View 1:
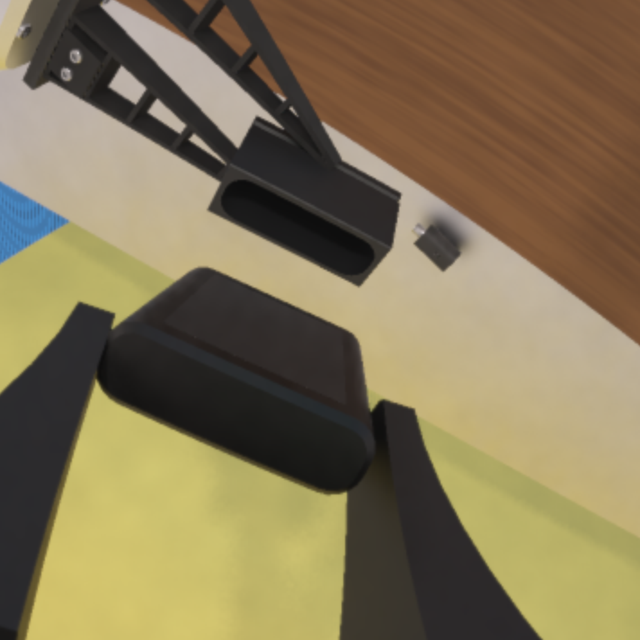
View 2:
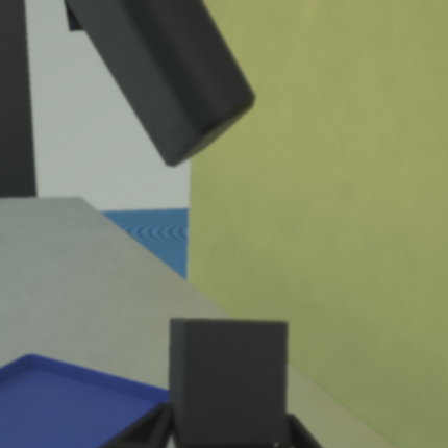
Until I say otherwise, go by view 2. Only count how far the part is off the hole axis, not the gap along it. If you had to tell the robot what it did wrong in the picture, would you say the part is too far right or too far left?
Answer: I'd say it's too far left.

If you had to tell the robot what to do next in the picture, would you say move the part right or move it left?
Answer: I'd say move it right.

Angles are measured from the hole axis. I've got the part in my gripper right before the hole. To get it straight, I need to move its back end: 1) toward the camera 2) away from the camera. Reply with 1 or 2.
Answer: 2

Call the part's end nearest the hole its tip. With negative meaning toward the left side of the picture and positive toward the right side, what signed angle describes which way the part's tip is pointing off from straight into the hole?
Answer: +32°

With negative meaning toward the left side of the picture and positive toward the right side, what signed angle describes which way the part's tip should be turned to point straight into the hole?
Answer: -32°

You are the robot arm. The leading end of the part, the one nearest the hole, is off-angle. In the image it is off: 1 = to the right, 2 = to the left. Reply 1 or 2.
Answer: 1
